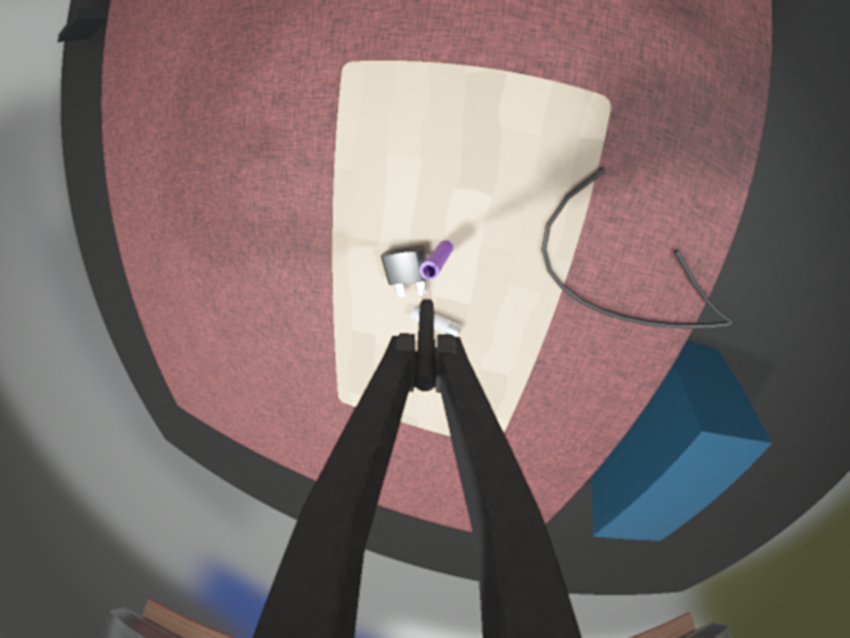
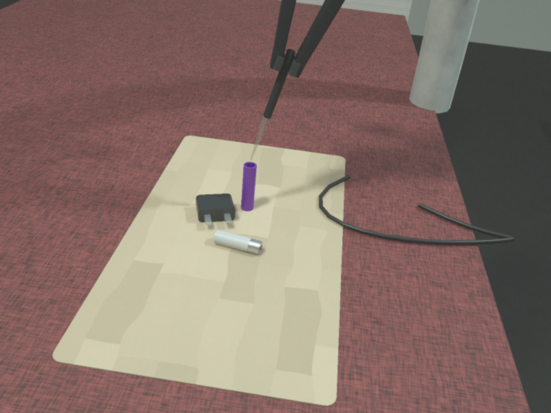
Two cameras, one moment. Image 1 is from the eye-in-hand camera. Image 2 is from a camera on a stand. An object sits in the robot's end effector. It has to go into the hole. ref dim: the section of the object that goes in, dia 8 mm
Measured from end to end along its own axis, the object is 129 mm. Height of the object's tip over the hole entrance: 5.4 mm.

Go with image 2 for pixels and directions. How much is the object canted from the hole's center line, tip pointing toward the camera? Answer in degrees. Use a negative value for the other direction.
+3.3
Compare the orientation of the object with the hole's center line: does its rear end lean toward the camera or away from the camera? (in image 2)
Away
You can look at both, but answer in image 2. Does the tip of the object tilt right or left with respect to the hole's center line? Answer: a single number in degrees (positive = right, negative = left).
-14.9
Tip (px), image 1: [427, 272]
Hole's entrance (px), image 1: [429, 271]
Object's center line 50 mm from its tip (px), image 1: [426, 301]
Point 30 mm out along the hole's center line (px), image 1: [417, 287]
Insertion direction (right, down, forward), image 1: [0.27, -0.50, 0.82]
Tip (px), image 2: [250, 160]
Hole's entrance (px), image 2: [250, 165]
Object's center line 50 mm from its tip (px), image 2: [265, 120]
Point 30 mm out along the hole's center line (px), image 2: [251, 140]
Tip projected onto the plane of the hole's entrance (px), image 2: [250, 164]
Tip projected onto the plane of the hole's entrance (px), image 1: [429, 270]
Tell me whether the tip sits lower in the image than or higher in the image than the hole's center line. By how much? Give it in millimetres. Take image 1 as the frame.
Higher, 0.9 mm
